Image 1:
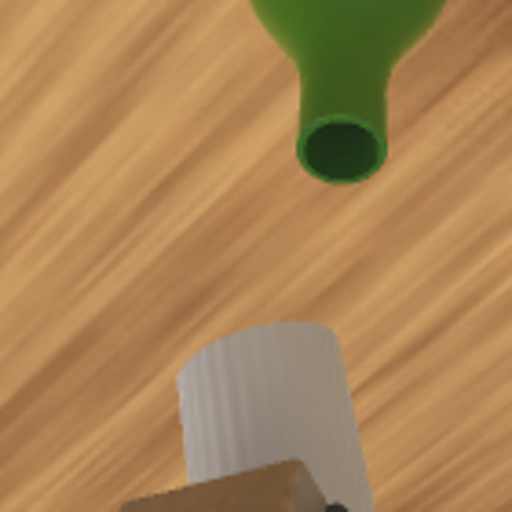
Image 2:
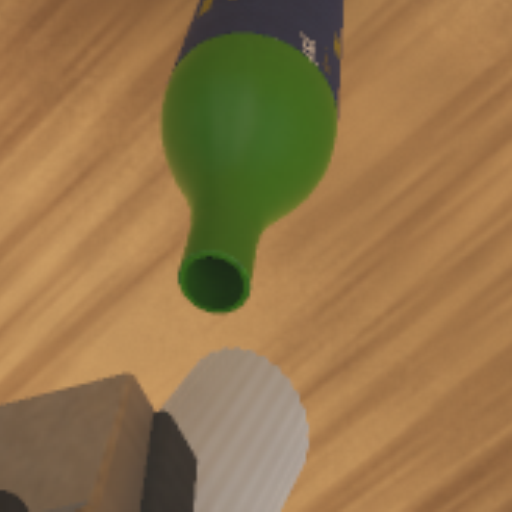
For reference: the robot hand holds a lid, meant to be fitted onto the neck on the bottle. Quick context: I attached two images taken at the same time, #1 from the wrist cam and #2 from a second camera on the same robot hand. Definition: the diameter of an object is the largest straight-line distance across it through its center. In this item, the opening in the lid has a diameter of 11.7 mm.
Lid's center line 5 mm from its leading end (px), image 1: (268, 418)

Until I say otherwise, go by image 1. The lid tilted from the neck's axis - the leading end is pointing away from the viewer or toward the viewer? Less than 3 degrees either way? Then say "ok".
Toward

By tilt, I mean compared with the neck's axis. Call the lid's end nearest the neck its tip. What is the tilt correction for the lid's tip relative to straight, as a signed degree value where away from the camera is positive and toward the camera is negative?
+15°
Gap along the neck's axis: 23.8 mm
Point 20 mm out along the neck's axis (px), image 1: (336, 302)
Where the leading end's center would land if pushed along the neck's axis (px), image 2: (265, 270)

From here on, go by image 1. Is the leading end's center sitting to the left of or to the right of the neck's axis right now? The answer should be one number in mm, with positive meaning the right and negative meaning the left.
-7.1
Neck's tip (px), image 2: (213, 283)
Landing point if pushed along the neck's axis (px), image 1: (278, 173)

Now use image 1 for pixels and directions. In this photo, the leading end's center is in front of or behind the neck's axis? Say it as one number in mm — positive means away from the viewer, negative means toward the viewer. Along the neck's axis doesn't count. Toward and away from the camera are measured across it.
3.9

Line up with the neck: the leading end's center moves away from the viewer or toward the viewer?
Toward

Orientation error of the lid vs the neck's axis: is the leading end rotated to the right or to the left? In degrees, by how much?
Left, 15 degrees

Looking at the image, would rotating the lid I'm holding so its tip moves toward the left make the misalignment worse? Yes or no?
Yes
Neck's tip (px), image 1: (341, 151)
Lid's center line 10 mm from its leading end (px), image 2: (211, 470)
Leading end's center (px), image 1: (259, 361)
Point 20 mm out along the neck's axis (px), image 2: (188, 403)
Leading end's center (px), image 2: (244, 419)

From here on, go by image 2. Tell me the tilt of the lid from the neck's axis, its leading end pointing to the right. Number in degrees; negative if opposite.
16

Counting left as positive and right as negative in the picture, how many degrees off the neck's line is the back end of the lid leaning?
16°
